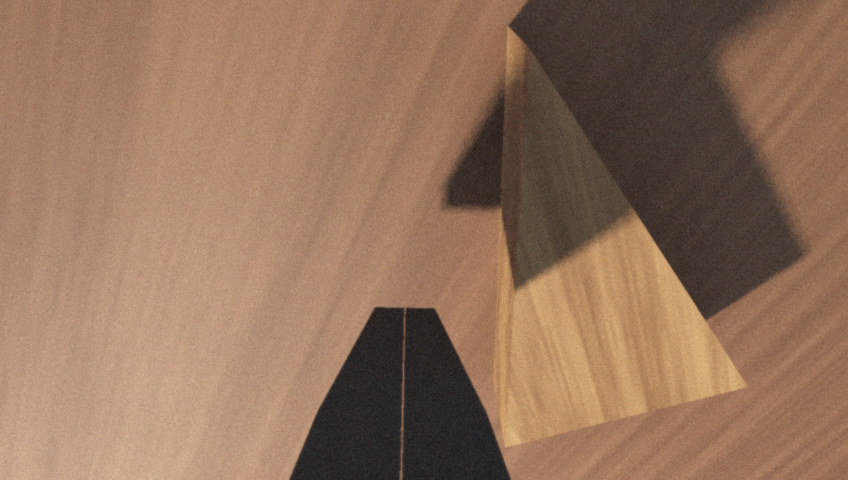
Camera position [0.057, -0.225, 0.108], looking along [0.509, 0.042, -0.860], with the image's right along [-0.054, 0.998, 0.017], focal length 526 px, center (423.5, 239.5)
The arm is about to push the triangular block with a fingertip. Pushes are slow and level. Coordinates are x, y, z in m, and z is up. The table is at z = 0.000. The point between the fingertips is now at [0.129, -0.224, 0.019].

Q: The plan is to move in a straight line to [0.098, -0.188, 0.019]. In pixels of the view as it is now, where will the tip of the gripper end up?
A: [600, 194]

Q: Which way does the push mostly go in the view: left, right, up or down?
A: right

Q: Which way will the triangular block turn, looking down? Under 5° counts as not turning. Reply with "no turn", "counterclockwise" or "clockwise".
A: clockwise

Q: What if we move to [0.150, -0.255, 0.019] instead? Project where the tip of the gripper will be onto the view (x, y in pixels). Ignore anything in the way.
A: [268, 382]
